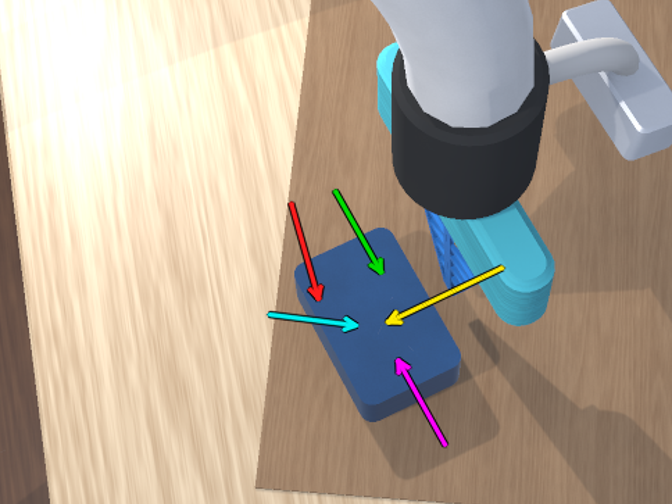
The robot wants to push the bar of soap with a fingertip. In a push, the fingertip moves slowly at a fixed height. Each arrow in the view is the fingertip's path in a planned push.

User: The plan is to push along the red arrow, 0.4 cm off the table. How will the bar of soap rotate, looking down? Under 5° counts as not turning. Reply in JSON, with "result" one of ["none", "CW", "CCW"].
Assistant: {"result": "CCW"}
